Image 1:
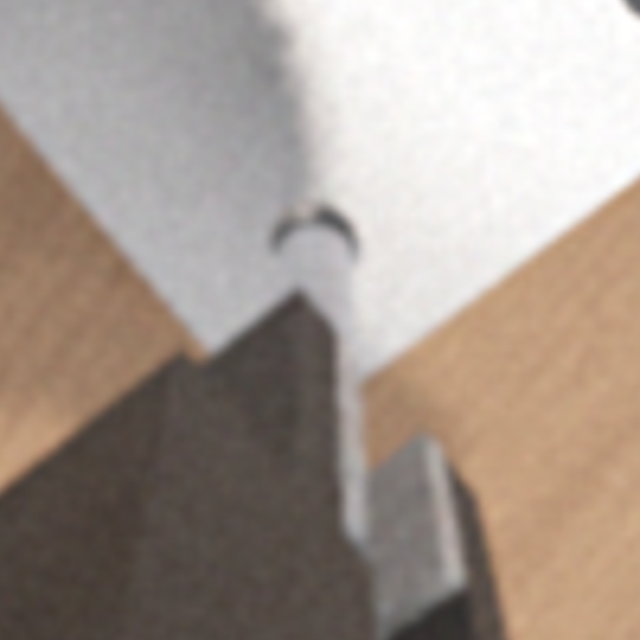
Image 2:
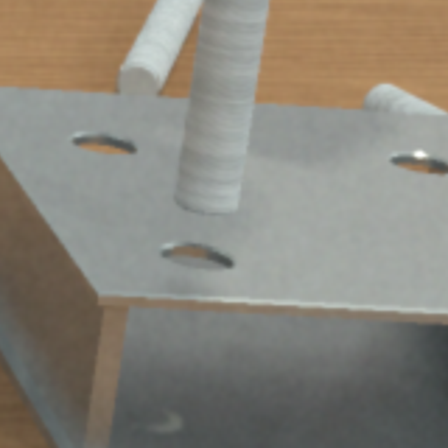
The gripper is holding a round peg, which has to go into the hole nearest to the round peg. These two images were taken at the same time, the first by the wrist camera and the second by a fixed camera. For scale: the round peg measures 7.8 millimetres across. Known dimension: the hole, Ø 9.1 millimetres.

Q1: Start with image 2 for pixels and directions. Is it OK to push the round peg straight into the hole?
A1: Yes. It's lined up and straight, so push it straight in.
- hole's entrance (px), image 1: [314, 246]
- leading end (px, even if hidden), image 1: [313, 262]
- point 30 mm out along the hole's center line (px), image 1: [314, 333]
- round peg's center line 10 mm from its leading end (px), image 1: [313, 289]
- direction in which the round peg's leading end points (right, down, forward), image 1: [0.00, -0.23, 0.97]
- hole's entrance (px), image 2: [197, 255]
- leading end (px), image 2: [204, 207]
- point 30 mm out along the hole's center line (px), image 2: [233, 22]
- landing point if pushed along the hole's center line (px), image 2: [197, 255]
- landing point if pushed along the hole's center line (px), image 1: [313, 246]
